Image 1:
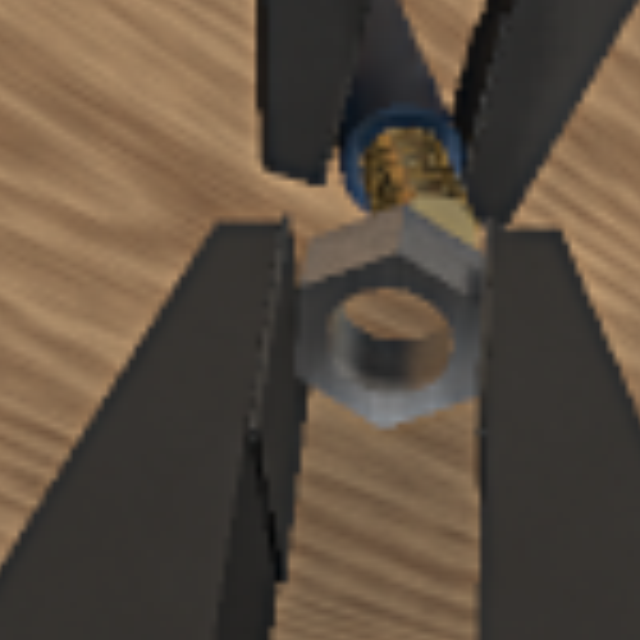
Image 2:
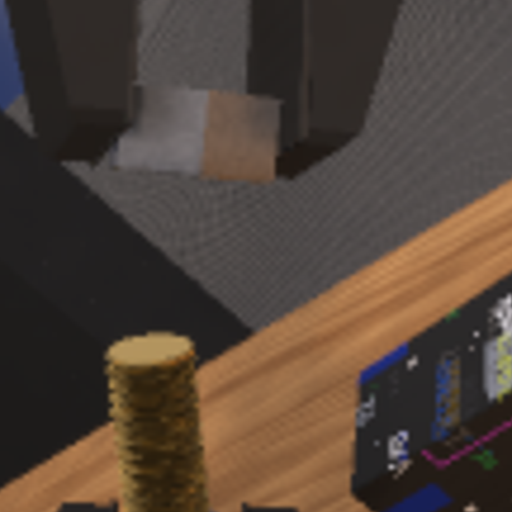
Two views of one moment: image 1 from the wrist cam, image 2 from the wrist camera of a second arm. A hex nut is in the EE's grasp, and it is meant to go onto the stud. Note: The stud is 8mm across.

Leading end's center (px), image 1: (397, 289)
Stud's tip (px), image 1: (430, 240)
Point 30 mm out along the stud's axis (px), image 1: (491, 408)
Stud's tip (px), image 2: (149, 348)
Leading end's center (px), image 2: (190, 175)
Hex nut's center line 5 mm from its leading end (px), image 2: (195, 115)
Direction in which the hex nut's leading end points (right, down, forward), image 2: [-0.09, 0.99, 0.05]
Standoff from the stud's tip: 0.0150 m
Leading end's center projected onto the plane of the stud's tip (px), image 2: (204, 348)
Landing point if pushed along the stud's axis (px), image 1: (375, 214)

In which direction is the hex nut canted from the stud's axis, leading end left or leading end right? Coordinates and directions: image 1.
Right

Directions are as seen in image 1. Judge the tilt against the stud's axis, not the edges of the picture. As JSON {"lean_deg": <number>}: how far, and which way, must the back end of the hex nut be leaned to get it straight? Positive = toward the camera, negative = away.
{"lean_deg": 6}

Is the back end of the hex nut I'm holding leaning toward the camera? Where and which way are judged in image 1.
No.

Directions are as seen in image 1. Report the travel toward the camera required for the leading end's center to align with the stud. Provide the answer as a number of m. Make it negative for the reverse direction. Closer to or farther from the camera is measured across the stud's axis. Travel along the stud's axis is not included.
-0.0035

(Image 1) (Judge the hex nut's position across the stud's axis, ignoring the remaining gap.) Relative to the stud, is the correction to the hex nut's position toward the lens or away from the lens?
Away from the lens

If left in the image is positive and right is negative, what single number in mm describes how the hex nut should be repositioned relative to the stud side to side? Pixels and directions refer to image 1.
-3.5 mm

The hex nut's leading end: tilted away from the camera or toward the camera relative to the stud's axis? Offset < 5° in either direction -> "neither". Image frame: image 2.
Toward

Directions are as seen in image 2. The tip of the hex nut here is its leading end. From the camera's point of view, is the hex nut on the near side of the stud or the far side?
The near side.

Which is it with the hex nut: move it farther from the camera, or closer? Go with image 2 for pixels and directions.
Move it farther from the camera, 1.6 mm.
